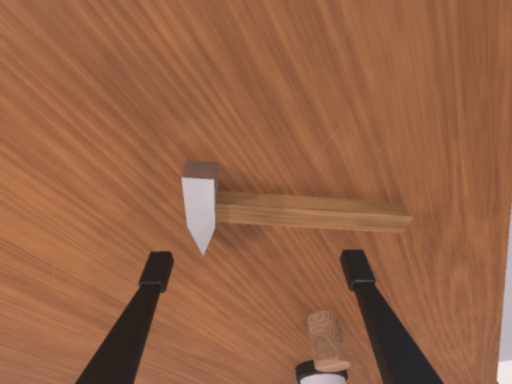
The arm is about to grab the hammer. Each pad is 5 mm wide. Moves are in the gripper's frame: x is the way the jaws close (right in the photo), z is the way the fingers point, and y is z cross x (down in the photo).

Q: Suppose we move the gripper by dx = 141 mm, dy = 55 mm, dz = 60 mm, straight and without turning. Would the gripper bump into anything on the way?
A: No.

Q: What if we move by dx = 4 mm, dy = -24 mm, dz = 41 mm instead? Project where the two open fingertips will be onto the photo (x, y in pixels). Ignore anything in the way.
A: [191, 161] and [337, 159]

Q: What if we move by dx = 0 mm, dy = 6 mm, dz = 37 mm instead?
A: [191, 208] and [321, 206]
